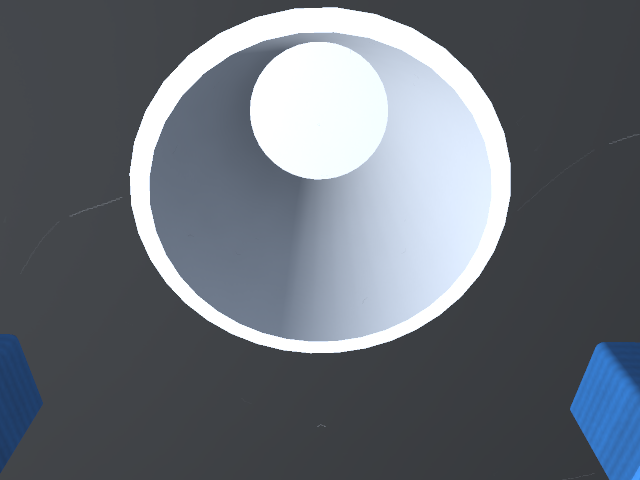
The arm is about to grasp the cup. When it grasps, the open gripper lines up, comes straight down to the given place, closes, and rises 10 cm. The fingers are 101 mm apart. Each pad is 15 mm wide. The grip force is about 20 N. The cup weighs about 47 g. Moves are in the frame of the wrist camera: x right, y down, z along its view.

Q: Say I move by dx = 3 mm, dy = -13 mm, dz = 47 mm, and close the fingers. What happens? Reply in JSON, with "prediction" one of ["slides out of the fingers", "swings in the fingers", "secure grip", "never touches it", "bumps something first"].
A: {"prediction": "slides out of the fingers"}

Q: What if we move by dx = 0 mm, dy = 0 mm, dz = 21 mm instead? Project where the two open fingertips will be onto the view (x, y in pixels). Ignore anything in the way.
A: [87, 345] and [531, 351]
